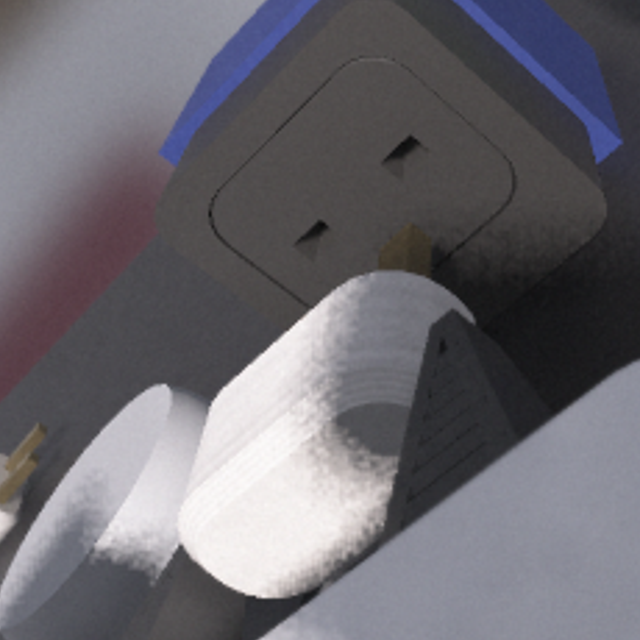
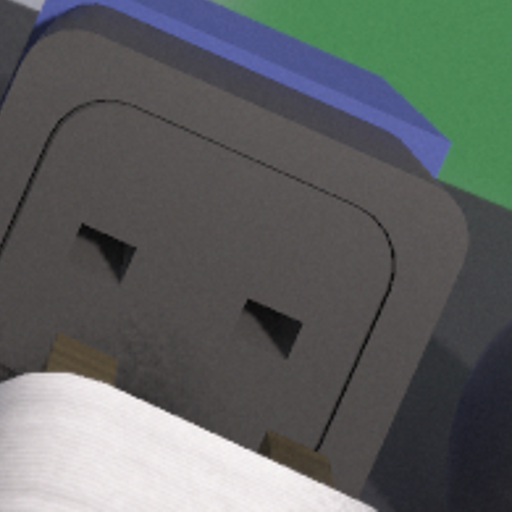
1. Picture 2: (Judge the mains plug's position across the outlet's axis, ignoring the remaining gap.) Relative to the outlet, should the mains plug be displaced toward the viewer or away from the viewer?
Toward the viewer
